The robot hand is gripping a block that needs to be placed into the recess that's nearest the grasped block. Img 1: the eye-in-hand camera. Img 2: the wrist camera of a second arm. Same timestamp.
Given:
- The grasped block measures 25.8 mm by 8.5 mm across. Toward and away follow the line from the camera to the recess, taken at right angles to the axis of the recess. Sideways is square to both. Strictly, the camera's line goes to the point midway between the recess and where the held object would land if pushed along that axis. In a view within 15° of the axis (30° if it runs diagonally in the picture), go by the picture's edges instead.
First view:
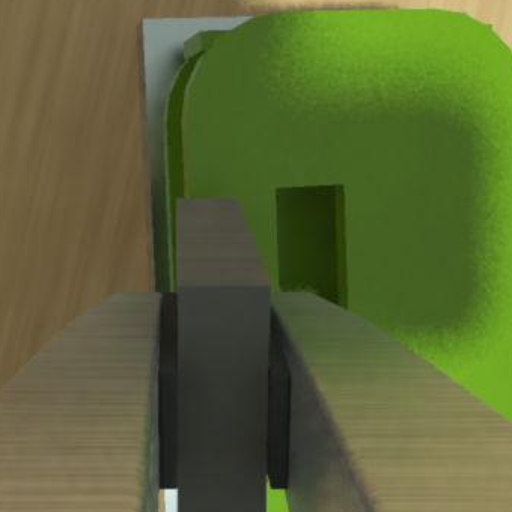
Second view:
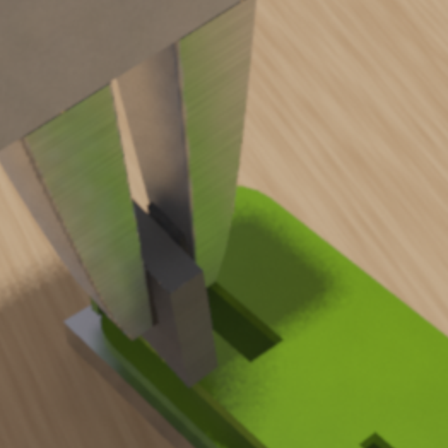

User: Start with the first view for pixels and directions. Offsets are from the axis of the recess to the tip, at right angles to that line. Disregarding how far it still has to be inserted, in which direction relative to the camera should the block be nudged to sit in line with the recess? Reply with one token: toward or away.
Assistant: away

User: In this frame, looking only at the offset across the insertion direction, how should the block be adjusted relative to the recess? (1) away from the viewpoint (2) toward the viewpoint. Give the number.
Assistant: 1

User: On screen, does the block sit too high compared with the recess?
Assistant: No

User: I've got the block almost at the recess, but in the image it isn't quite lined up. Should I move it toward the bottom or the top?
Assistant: top

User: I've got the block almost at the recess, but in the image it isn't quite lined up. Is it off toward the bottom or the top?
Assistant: bottom

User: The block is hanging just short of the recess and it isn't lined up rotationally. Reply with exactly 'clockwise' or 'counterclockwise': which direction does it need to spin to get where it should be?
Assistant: counterclockwise

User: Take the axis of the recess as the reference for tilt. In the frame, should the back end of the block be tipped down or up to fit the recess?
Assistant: up

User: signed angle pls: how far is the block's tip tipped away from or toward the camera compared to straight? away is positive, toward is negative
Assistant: +4°

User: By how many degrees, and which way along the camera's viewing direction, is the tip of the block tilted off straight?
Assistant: 4° away from the camera

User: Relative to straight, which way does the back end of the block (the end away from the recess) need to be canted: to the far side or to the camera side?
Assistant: Far side
